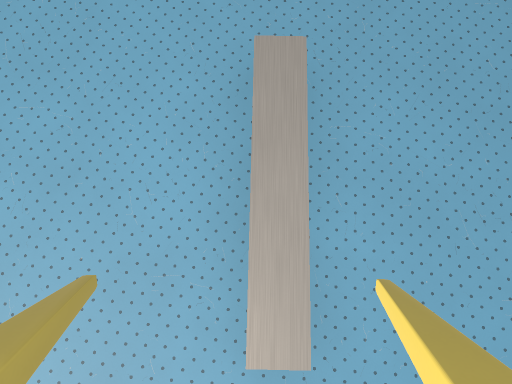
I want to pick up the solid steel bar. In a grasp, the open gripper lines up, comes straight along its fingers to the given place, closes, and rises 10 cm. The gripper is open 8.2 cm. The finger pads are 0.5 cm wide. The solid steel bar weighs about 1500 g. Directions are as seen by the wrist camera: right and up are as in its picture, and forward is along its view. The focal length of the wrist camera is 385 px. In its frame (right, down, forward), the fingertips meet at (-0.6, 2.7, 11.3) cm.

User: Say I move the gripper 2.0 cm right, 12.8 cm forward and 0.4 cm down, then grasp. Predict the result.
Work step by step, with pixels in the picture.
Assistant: Open fingertips: (213, 240) and (344, 242)
Their height above the table: 0.7 cm
Way in: clear.
The fingers overlap it by 2.4 cm from their tips.
Width at the pads: 3.4 cm
Once gripped, the pads press on it head-on.
Weight: about 1500 g
Center of mass: (278, 189)
That's more twist than the pads can resist.
Answer: It swings in the fingers, since they grip too far from its center of mass.
